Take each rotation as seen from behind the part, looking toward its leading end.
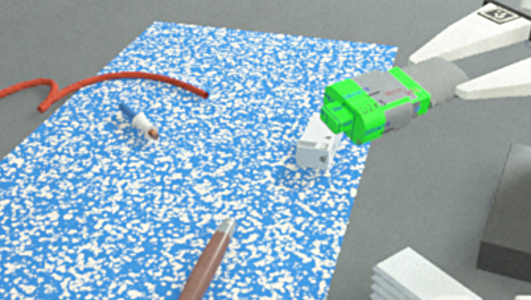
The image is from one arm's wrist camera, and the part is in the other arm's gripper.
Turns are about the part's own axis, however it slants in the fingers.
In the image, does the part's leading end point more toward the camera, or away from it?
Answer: Toward

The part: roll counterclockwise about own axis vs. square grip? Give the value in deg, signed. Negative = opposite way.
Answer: 10
